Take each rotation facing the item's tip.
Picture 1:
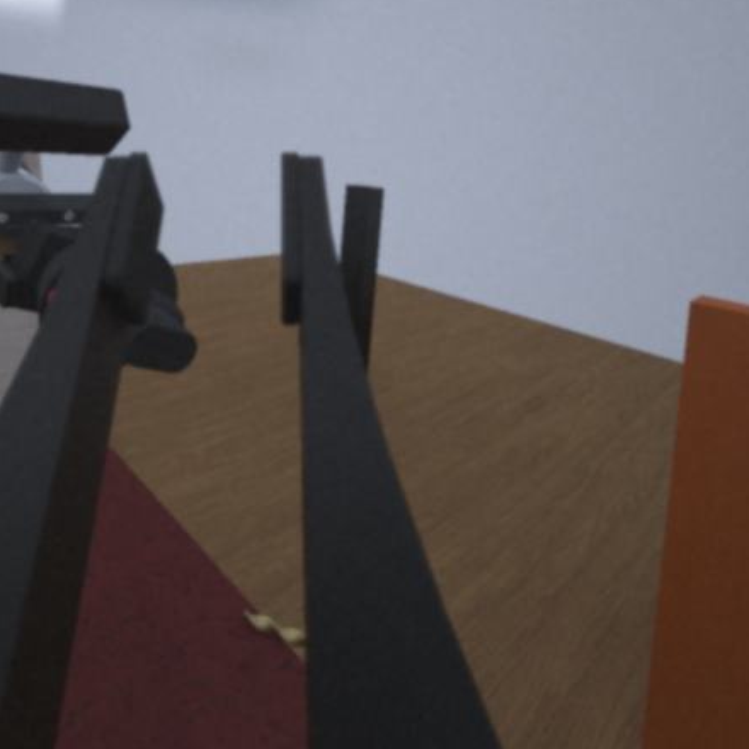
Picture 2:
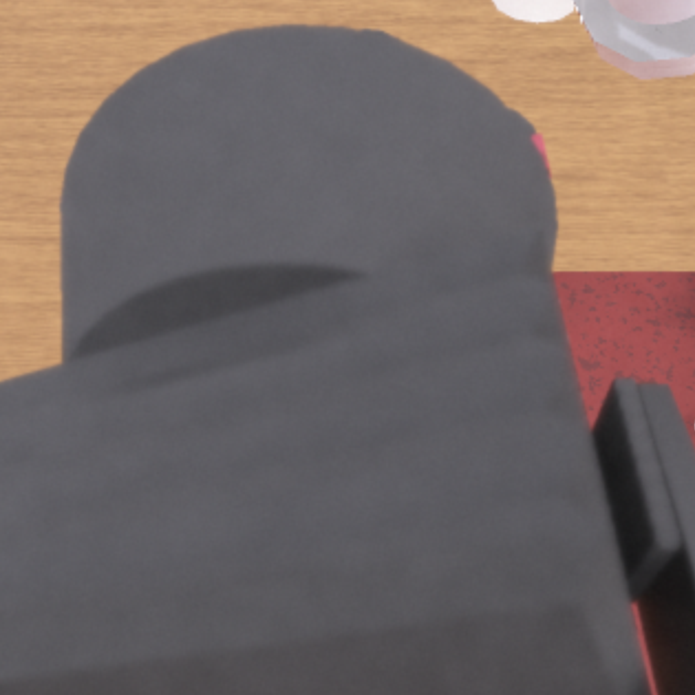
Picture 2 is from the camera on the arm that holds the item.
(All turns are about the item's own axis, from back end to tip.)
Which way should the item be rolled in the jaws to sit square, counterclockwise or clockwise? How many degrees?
counterclockwise, 21°
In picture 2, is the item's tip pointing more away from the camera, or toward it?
away
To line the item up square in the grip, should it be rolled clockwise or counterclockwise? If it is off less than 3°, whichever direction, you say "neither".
counterclockwise
